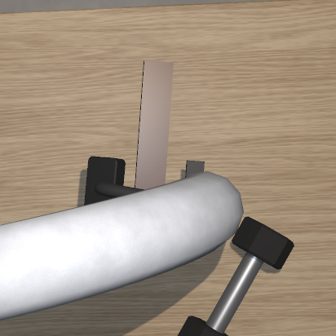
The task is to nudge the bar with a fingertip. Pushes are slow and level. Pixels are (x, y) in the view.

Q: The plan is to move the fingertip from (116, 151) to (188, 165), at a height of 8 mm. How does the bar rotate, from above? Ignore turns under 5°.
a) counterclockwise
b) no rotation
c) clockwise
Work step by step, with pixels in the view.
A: In the view, it goes mostly right.
The center of mass is at (153, 133).
The push's line passes below the center of mass.
Pushing right, below the center of mass, turns it counterclockwise.
Answer: a
